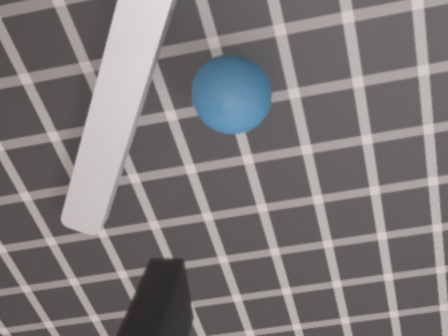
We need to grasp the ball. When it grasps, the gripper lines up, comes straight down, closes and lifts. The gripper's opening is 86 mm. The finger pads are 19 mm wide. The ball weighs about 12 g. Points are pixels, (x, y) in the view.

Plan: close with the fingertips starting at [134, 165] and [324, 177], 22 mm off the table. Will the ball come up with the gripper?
No
